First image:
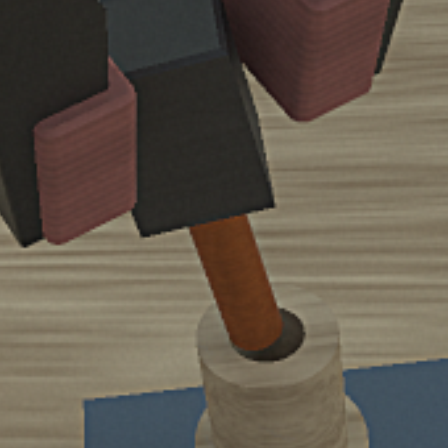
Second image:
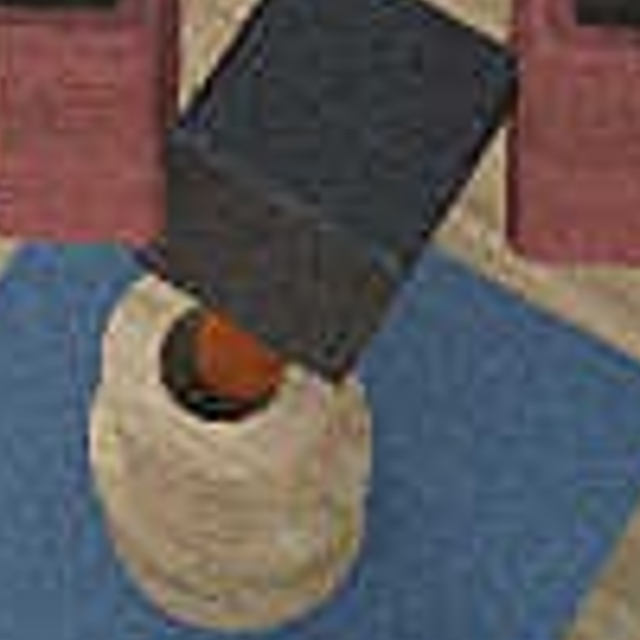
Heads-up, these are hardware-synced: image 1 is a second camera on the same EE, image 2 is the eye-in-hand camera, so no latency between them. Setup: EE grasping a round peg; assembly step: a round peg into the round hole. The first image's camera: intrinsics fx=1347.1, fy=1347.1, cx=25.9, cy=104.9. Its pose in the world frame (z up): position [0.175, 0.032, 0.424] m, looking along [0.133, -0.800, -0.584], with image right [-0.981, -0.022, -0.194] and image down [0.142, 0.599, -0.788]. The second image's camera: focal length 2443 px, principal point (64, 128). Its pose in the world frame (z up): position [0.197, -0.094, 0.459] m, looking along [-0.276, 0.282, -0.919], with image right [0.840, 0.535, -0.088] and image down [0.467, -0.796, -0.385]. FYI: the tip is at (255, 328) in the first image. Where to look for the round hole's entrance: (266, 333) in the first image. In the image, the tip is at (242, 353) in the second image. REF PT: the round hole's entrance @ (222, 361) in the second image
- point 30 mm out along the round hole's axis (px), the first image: (235, 90)
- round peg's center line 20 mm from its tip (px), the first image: (205, 186)
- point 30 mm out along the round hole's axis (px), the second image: (203, 168)
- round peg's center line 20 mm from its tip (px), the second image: (293, 239)
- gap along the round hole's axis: 1.6 mm
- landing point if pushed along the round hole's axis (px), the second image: (243, 361)
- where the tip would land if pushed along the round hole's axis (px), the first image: (256, 339)
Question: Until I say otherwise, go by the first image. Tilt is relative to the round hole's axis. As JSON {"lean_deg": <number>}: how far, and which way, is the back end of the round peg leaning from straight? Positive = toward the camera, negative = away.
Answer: {"lean_deg": 4}
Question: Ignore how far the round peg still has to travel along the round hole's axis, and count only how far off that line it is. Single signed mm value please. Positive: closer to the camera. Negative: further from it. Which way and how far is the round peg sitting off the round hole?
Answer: 0.6
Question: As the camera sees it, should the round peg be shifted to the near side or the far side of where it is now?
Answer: the far side
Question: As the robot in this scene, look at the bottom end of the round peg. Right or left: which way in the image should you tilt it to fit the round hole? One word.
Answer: left
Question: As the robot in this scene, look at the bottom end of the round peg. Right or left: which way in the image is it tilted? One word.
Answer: right
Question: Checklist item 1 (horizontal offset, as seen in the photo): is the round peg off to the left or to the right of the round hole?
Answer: Left
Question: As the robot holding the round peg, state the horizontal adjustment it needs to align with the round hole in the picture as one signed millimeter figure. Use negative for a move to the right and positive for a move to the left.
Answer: -1.0 mm
